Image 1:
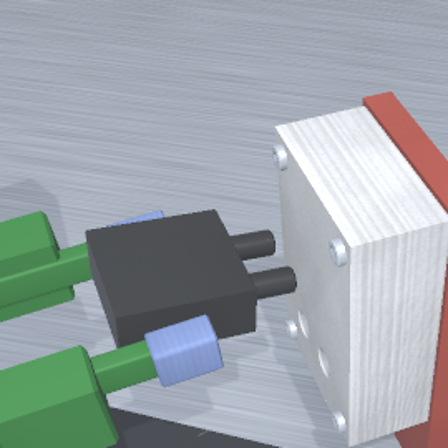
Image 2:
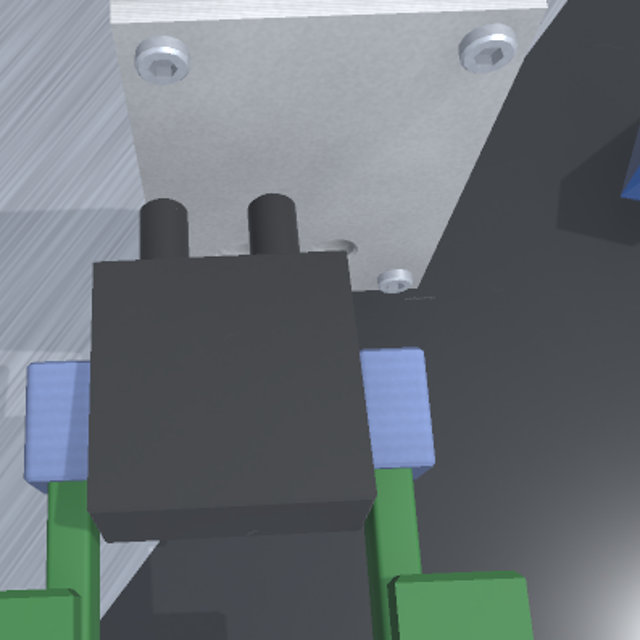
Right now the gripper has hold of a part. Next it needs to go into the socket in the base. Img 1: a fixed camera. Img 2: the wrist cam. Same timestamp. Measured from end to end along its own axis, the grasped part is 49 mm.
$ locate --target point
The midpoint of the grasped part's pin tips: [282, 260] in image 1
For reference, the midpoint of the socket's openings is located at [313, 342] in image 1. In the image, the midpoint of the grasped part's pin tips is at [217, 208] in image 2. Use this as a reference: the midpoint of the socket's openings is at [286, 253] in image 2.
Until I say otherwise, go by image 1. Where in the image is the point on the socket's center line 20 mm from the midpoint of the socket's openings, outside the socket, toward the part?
[247, 362]
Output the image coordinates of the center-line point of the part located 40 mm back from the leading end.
[137, 287]
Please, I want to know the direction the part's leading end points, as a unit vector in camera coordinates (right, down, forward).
[0.91, -0.22, 0.34]
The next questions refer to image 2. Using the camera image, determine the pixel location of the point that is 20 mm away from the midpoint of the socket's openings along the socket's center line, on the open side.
[293, 357]
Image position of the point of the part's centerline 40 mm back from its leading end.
[229, 455]
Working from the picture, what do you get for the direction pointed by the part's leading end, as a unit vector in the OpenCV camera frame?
[-0.05, -0.91, 0.42]
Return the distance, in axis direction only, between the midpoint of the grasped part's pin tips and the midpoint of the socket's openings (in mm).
4.0 mm
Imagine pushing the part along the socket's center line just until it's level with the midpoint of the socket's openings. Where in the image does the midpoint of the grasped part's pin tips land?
[216, 185]
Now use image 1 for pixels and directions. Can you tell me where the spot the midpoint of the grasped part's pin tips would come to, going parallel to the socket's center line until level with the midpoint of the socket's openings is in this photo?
[295, 256]
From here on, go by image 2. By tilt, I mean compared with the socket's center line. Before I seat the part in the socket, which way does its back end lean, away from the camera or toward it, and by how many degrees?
Toward the camera, by 6 degrees.
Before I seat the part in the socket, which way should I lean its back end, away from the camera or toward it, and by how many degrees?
Away from the camera, by 6 degrees.
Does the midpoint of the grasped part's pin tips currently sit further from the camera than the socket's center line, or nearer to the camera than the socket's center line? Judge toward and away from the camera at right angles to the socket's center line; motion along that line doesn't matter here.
nearer
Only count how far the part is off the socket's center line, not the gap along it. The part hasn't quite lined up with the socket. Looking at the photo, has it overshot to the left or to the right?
It has overshot to the left.
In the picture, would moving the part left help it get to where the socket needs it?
No
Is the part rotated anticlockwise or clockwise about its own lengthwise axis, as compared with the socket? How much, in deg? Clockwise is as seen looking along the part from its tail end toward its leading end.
0°
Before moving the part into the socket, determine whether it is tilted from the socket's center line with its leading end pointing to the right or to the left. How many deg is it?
left, 1°
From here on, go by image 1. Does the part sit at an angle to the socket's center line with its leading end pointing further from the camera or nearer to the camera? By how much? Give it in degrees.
further, 5°
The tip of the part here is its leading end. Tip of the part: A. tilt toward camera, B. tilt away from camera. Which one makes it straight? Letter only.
A
